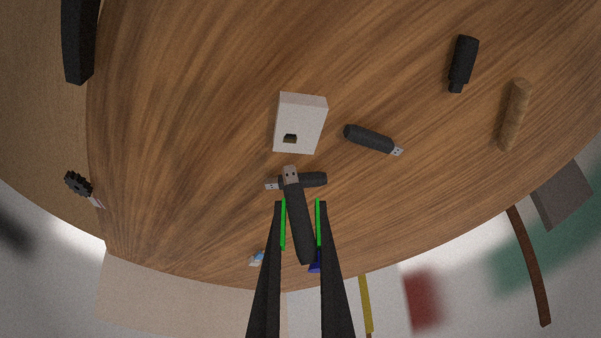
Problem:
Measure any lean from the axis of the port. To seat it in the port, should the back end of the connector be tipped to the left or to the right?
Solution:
left

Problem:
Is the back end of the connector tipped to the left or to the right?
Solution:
right

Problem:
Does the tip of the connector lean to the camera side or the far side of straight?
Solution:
It leans to the camera side, by 12°.

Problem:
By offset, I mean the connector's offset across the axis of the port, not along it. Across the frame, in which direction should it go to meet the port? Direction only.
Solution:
right

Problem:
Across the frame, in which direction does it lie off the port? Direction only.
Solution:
left

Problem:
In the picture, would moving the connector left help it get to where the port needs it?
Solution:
No

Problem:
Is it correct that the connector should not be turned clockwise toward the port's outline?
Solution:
No
